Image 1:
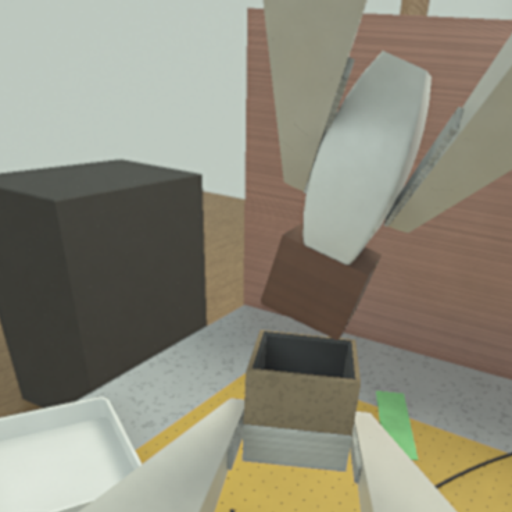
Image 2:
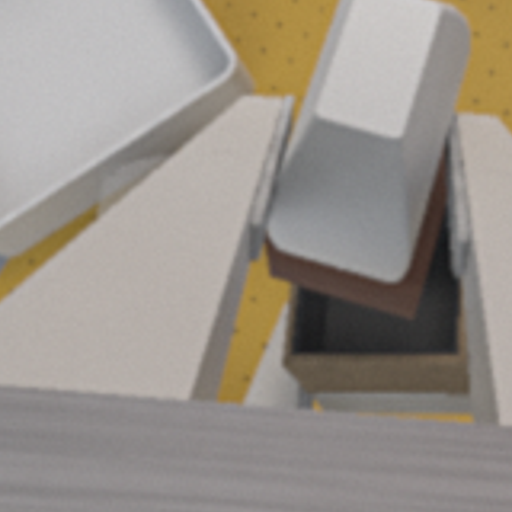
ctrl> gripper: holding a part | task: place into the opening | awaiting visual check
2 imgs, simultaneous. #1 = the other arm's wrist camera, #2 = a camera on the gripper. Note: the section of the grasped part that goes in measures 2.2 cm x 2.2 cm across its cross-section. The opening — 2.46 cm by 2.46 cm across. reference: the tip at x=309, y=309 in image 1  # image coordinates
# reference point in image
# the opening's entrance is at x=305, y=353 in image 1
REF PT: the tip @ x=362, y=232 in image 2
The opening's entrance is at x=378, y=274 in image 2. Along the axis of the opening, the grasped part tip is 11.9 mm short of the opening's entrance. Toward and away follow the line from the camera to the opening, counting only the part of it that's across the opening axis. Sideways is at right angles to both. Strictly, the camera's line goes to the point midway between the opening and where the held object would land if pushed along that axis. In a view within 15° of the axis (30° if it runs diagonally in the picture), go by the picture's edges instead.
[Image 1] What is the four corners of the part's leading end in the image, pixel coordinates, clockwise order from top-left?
x=261, y=304, x=286, y=282, x=352, y=313, x=336, y=340
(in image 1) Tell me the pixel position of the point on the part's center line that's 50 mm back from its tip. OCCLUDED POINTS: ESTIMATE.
x=393, y=101
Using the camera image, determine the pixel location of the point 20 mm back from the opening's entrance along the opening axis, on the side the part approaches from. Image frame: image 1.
x=313, y=281
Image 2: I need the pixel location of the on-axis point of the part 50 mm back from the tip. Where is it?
x=376, y=86
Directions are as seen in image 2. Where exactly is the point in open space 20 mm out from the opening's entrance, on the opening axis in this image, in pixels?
x=349, y=222
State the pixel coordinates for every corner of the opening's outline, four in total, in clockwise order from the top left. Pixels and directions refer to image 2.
x=312, y=206, x=457, y=202, x=452, y=348, x=296, y=349
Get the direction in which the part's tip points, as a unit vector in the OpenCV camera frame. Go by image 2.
[-0.05, 0.41, 0.91]
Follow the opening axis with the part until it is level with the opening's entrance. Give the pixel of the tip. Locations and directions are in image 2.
x=378, y=262
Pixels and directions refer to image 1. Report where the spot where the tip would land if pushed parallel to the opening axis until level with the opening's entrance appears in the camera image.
x=305, y=350
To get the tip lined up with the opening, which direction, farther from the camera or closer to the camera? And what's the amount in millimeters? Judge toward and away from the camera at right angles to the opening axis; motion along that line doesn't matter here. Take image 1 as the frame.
closer, 2.0 mm
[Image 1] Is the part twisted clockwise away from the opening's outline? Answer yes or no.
Yes
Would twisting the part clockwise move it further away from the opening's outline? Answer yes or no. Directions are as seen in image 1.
Yes
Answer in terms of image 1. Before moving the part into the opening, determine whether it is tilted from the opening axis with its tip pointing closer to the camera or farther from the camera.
farther
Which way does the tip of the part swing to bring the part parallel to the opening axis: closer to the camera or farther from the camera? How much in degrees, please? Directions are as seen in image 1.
closer, 5°
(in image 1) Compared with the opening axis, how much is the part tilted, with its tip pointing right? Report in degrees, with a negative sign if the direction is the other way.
-15
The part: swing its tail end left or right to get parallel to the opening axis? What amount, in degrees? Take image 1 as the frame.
left, 15°
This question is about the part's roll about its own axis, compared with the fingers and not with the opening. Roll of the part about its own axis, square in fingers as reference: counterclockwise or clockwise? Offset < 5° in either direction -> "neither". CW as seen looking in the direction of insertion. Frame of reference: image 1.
clockwise
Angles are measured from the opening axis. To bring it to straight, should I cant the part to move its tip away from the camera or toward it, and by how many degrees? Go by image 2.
Tip toward the camera, 12°
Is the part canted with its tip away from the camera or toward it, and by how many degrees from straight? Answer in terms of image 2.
Tip away from the camera, 12°
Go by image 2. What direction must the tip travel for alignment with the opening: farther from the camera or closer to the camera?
closer
